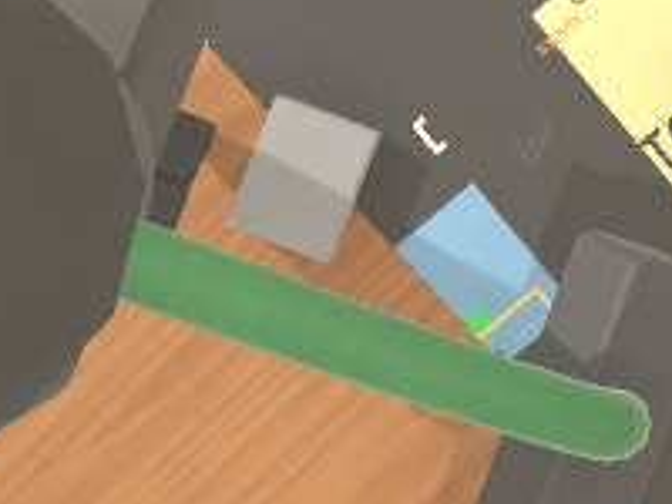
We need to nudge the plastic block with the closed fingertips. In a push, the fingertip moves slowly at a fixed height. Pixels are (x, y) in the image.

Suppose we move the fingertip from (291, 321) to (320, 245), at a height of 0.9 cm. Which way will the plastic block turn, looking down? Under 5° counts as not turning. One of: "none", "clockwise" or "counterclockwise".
counterclockwise
